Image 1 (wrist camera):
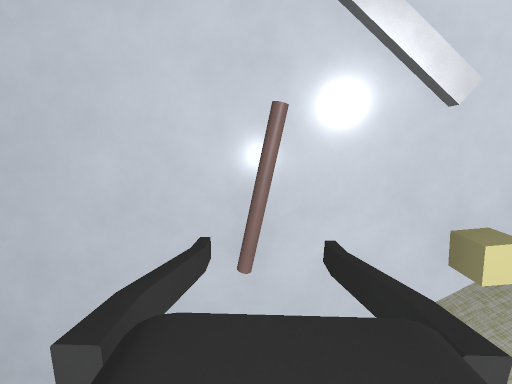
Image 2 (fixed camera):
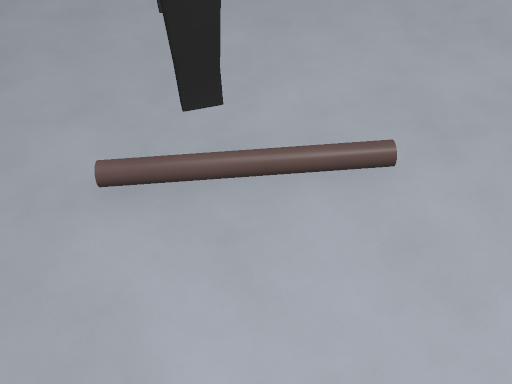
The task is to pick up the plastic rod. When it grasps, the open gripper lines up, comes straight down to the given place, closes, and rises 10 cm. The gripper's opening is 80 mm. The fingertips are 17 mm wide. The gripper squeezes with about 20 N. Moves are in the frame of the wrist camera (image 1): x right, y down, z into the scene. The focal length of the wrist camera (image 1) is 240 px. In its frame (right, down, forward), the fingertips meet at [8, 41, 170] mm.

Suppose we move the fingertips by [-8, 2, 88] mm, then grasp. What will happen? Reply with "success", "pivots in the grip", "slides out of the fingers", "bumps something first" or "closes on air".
success

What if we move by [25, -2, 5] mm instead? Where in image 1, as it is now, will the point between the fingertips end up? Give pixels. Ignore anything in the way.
[300, 246]

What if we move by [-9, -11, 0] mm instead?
[254, 233]
